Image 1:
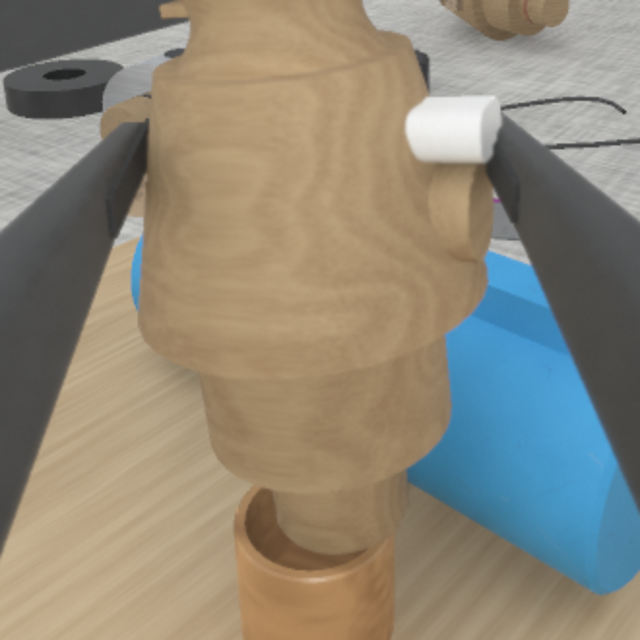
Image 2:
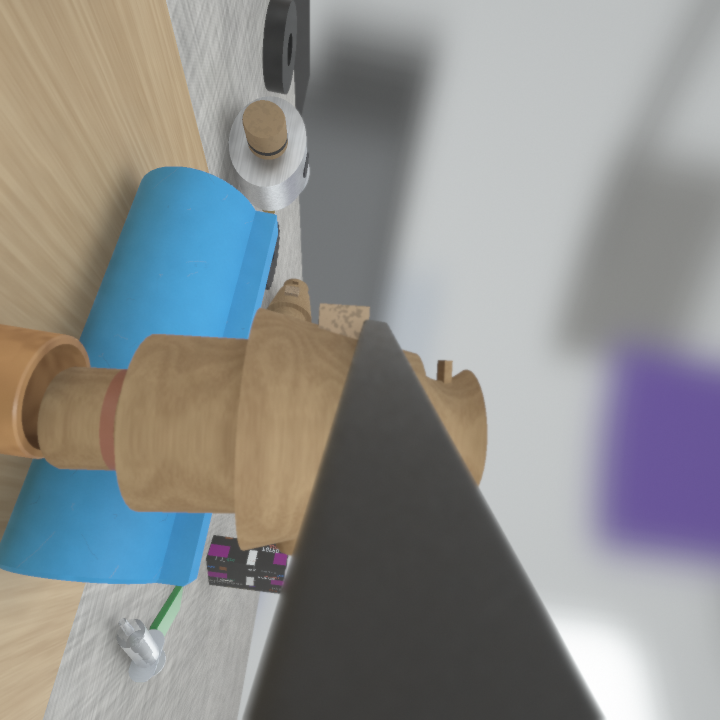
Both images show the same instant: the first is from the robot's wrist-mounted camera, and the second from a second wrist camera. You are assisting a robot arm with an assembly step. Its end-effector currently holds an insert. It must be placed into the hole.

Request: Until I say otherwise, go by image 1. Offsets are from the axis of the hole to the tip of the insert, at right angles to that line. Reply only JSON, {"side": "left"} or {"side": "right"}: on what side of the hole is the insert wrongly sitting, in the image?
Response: {"side": "right"}
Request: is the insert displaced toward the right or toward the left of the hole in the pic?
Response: toward the right
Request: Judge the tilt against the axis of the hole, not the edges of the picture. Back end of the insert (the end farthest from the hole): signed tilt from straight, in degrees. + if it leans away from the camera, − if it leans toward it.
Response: 4°
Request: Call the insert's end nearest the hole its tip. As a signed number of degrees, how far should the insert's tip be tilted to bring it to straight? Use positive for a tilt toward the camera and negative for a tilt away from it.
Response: -4°
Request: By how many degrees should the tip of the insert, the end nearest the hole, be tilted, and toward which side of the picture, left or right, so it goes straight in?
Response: 5° to the left
